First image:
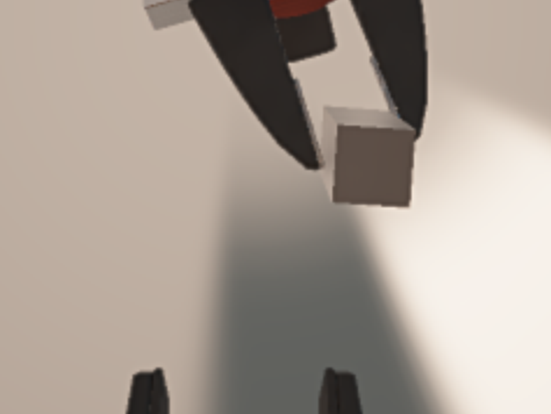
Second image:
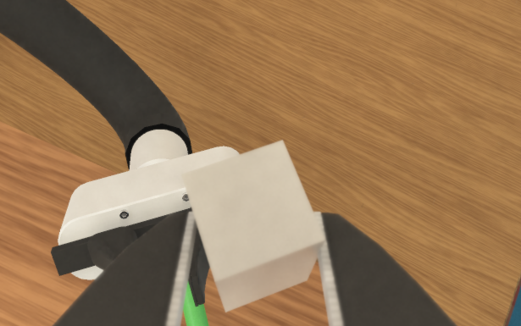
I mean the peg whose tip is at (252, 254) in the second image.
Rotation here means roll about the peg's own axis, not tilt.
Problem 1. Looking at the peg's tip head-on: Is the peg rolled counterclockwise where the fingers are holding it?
No
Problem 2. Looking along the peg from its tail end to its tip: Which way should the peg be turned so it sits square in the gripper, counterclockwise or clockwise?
Clockwise
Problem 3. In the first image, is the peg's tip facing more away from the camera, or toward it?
Toward
